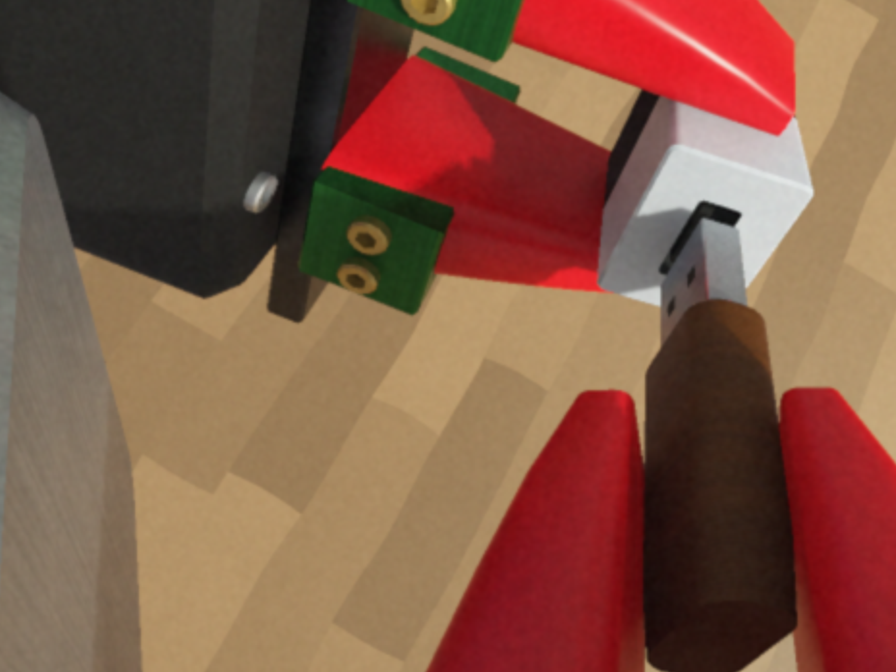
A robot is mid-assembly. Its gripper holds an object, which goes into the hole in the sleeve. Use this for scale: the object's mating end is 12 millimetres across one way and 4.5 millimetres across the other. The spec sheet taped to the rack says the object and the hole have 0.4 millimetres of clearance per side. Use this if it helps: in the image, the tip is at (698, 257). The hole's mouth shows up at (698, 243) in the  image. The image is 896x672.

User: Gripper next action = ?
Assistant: It's lined up and straight, so slide it straight in.
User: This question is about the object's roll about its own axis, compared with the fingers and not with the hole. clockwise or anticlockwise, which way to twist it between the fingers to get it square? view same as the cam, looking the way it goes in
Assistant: anticlockwise
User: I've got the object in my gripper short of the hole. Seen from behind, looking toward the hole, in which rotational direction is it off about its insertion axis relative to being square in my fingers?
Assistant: Clockwise
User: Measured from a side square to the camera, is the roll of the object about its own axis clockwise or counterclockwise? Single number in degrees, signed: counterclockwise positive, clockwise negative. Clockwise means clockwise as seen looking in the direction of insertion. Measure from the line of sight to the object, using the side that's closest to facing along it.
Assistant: -26
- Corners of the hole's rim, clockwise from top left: (700, 198), (744, 212), (697, 284), (656, 272)
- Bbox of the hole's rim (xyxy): [656, 198, 744, 284]
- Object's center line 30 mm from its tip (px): (712, 533)
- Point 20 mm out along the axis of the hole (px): (706, 399)
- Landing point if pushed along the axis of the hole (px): (697, 243)
